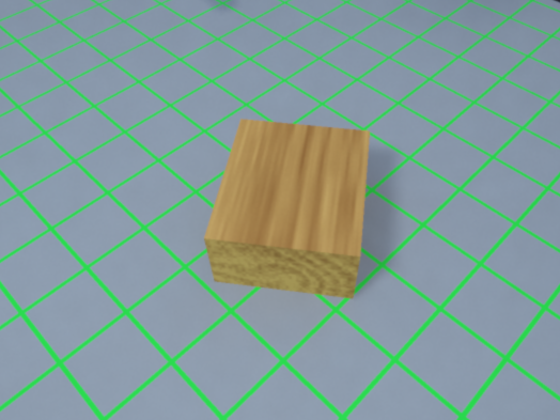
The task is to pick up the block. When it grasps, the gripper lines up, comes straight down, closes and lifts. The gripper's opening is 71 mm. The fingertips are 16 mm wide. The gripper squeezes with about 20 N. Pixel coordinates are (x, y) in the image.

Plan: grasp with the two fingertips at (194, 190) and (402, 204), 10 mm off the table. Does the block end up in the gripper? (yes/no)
yes
